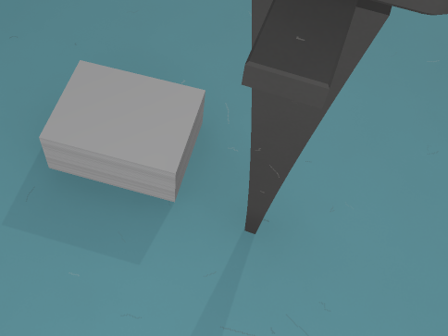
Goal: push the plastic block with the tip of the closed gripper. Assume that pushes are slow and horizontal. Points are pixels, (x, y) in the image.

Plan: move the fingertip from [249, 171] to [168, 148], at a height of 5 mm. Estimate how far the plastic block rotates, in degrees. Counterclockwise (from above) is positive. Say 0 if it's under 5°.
0

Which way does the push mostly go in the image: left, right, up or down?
left
